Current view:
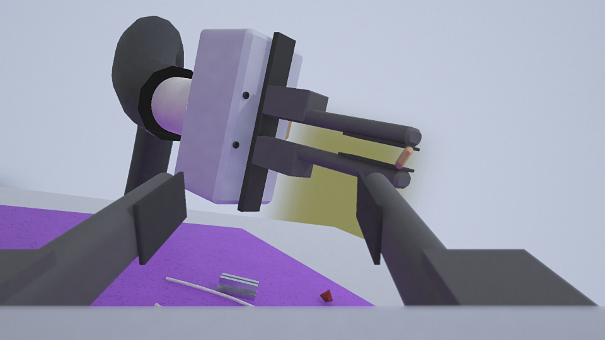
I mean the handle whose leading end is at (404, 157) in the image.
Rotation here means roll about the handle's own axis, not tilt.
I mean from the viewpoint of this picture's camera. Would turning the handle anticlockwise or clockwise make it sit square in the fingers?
Anticlockwise
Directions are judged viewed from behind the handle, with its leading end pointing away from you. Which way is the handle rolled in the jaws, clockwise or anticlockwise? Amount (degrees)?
20° anticlockwise
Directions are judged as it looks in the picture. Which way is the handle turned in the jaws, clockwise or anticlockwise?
Clockwise
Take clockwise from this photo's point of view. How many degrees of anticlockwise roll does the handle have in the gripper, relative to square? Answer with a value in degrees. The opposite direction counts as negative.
-20
